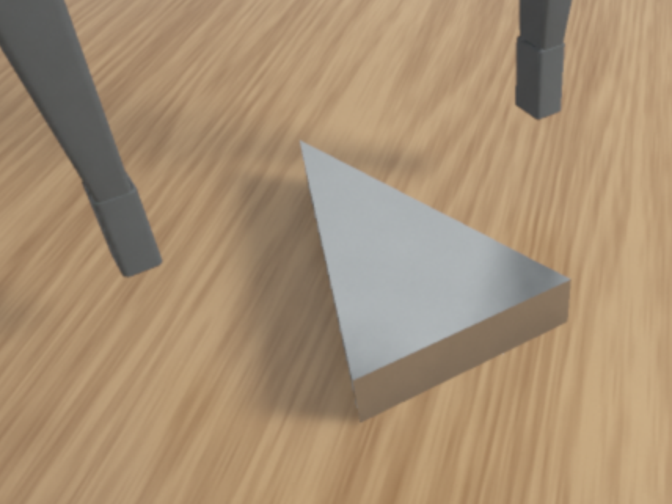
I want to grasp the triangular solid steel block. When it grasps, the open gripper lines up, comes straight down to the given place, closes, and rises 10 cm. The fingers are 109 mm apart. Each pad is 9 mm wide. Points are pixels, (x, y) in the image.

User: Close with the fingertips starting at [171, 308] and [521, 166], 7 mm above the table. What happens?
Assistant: It's held firmly, and lifts cleanly.
